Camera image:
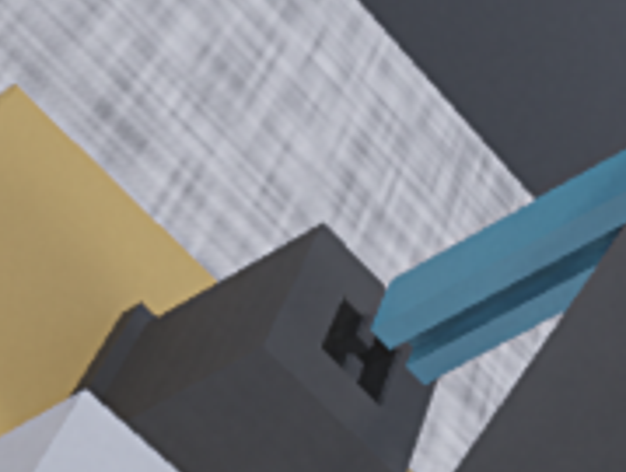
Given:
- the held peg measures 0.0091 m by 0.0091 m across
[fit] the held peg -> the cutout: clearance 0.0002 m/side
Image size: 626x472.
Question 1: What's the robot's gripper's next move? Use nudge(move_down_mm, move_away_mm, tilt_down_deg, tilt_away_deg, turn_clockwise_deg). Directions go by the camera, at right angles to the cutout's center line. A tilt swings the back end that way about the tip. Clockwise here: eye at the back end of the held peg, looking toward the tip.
nudge(-0.7, 1.9, 0, 0, 0)
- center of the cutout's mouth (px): [362, 348]
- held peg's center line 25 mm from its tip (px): [588, 234]

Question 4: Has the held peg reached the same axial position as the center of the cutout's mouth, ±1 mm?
no
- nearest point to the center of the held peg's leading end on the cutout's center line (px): [413, 321]
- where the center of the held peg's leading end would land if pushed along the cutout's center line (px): [357, 358]
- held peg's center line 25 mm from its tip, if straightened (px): [588, 234]
